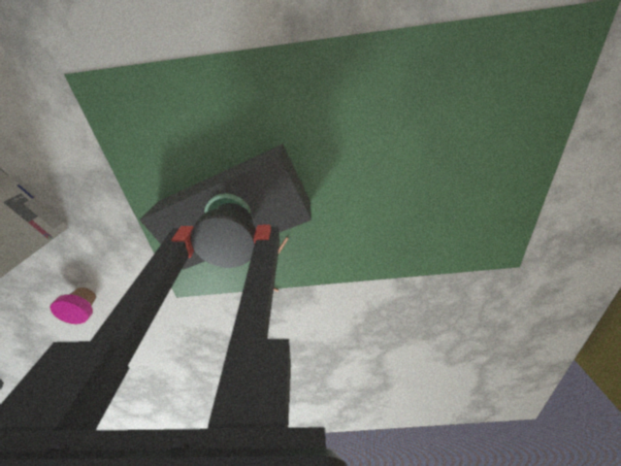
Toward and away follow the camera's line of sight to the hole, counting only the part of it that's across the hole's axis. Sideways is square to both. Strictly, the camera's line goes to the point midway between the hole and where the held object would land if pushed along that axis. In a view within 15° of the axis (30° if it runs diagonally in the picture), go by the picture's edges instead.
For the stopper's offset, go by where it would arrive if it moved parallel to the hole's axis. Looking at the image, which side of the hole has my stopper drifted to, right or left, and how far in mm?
Right, 4.3 mm
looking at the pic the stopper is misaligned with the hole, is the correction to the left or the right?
to the left
